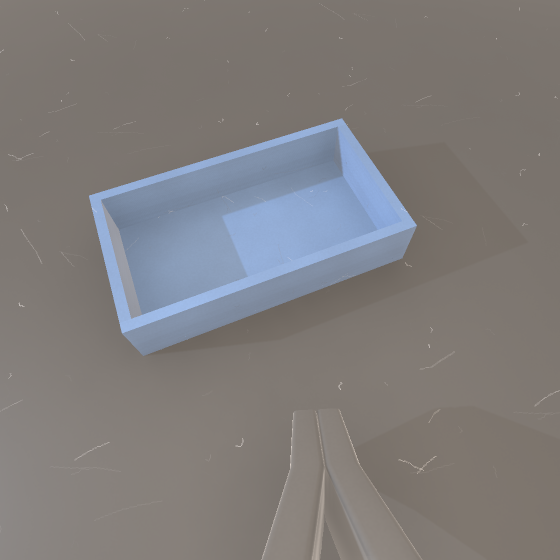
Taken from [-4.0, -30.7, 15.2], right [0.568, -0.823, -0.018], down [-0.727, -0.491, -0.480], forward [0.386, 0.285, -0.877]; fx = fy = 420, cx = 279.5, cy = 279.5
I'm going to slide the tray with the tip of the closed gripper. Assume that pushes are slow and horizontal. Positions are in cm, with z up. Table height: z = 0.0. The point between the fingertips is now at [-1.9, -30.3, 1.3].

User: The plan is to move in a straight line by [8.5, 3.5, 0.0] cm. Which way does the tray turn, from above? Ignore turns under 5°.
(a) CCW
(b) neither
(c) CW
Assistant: a

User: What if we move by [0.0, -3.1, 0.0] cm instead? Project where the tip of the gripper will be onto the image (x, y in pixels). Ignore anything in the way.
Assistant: [405, 500]

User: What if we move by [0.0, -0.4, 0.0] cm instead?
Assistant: [327, 445]

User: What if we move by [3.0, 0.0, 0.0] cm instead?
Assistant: [363, 361]

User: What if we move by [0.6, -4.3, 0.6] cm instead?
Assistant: [461, 507]
